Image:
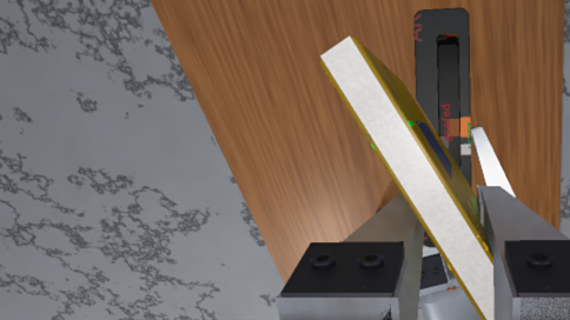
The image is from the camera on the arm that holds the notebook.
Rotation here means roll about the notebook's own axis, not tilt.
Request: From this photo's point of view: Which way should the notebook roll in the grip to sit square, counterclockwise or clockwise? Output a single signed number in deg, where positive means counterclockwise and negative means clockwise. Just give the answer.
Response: -30
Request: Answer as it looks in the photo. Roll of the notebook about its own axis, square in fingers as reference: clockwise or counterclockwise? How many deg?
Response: 30 degrees counterclockwise
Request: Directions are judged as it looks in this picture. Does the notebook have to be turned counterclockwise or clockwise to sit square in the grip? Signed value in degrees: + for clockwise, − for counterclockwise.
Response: 30
